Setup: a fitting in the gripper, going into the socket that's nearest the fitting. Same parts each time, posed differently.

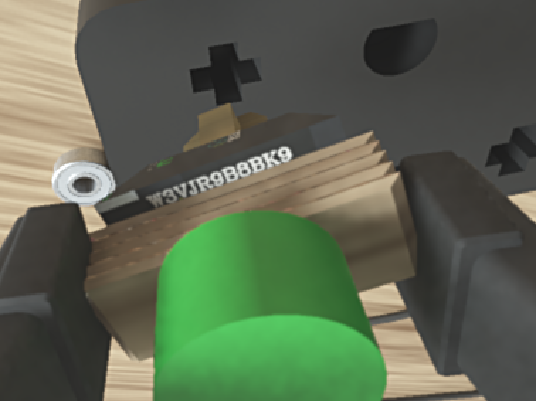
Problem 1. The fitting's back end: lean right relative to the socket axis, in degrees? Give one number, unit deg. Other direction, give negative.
-3
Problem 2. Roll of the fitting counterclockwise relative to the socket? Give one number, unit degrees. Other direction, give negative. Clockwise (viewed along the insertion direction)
15
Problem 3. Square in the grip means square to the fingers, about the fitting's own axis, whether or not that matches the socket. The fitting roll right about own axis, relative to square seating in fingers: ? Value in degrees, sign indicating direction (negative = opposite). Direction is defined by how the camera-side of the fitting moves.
-15

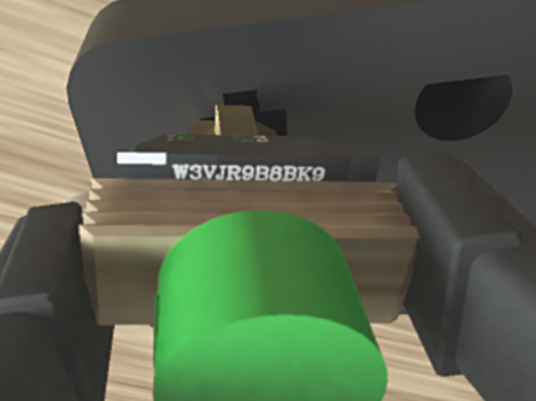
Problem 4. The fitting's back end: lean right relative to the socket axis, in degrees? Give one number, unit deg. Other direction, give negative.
2
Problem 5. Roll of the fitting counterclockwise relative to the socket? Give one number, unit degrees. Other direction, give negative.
-10
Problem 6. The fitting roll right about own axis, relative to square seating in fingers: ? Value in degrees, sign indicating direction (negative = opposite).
10

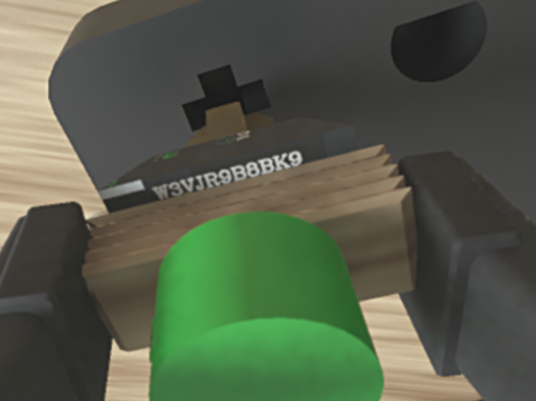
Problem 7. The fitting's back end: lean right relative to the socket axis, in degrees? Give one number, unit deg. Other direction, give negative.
-1
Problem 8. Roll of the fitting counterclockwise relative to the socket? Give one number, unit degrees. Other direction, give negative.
-2
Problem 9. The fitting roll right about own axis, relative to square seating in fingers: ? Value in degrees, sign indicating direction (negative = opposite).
-9

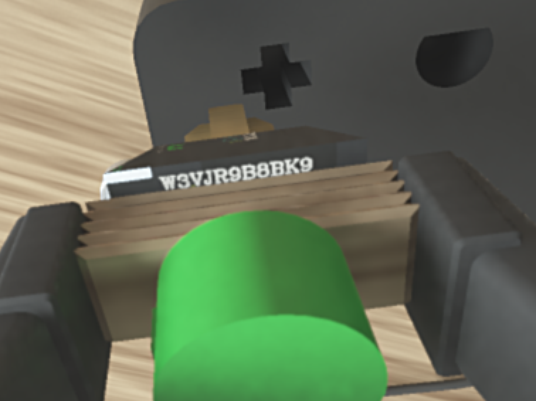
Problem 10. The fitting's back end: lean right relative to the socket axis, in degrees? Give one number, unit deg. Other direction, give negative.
0
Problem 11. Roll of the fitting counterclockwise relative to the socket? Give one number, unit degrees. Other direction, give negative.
0
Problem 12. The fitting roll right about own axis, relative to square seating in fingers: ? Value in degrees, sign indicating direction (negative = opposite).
0

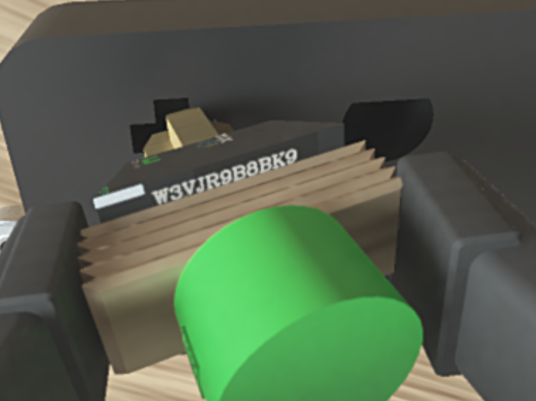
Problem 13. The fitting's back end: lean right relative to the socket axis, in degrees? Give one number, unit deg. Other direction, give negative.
16
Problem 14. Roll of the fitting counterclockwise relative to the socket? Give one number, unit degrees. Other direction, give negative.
5
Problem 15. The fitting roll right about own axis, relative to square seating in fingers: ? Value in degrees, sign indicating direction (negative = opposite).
0

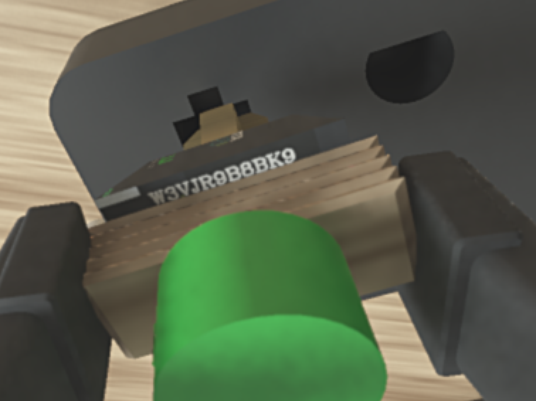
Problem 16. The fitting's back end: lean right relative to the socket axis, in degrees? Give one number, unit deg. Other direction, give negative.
0
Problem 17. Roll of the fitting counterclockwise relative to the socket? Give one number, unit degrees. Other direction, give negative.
2
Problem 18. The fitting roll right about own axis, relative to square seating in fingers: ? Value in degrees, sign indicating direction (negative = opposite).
-12

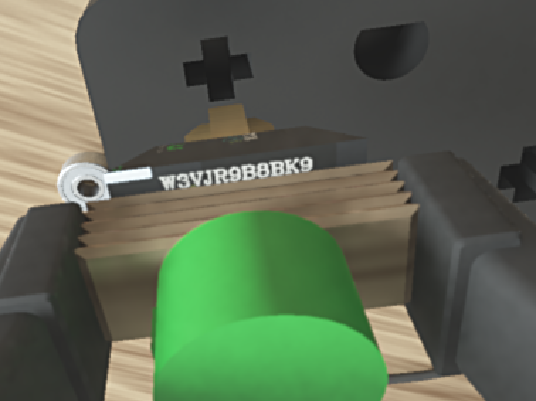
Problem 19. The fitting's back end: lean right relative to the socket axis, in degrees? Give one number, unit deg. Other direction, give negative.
0
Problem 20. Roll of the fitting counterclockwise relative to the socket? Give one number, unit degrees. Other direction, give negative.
0
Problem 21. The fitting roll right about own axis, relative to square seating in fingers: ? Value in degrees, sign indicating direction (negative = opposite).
0

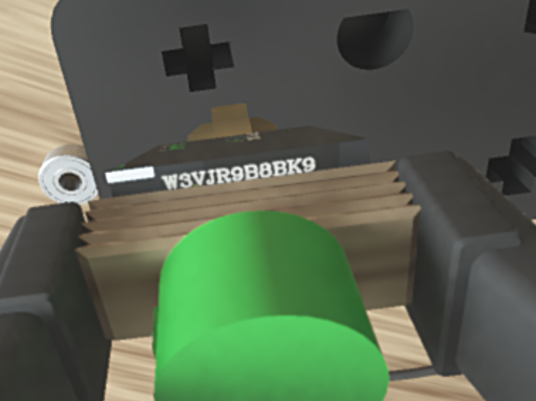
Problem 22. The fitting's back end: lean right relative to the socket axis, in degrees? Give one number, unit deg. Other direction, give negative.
-1
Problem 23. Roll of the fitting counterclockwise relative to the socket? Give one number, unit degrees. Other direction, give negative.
0
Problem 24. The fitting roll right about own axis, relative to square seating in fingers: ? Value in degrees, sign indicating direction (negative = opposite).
0
